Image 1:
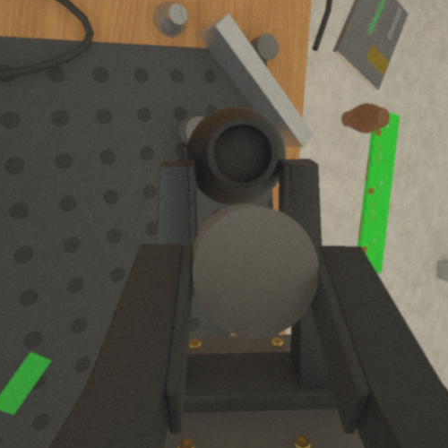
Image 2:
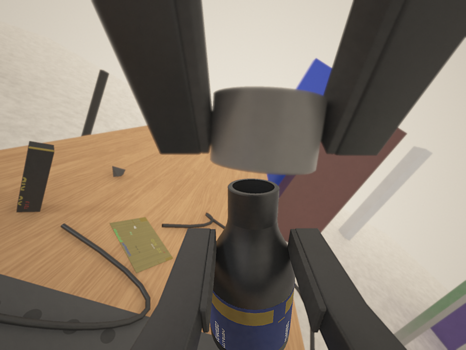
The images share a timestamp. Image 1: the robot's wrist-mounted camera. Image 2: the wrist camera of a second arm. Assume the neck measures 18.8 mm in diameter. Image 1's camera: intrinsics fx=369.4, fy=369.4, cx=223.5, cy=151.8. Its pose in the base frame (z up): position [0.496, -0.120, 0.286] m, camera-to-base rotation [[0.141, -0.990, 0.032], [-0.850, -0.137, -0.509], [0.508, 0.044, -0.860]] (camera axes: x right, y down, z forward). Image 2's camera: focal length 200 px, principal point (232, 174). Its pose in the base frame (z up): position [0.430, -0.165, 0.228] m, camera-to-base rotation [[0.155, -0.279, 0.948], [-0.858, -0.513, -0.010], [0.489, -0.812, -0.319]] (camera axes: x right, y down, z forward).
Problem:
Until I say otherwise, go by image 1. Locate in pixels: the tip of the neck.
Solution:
(242, 153)

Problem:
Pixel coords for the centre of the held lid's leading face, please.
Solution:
(245, 257)

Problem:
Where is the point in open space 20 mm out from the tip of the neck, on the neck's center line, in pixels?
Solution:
(249, 150)

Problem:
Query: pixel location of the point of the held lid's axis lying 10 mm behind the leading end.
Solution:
(252, 266)

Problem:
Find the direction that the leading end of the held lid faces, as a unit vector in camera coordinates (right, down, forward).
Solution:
[-0.09, 0.10, 0.99]

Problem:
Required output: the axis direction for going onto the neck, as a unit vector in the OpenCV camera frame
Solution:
[-0.02, 0.03, 1.00]

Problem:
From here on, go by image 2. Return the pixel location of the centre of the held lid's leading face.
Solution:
(261, 163)

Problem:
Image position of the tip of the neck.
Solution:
(253, 185)

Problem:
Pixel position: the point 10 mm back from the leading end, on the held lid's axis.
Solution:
(265, 119)

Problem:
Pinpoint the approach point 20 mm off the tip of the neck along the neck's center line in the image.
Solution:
(254, 129)

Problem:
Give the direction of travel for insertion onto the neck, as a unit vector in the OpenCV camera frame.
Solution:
[0.00, 0.96, 0.28]

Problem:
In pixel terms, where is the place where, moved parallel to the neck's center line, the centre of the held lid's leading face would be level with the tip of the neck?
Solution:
(258, 217)

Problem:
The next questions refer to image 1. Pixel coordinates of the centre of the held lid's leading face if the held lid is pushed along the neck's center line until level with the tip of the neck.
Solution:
(241, 243)

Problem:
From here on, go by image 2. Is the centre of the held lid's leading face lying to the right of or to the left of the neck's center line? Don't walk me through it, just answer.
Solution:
right

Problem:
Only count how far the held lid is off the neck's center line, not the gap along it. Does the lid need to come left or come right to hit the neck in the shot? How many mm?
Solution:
Left, 2 mm

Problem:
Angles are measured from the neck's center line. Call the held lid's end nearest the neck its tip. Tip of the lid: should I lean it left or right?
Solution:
Right.

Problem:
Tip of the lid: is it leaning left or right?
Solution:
Left.

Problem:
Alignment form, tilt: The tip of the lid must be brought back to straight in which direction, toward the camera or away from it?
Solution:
The tip must be brought back 4° away from the camera.

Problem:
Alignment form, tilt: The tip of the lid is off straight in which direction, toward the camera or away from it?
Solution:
The tip is off straight by 4° toward the camera.

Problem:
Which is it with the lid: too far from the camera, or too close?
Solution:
Too close to the camera, 24 mm.

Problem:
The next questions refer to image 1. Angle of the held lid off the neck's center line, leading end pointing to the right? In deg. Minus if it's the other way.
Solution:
-4

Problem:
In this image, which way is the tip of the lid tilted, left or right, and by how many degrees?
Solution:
Left, 4 degrees
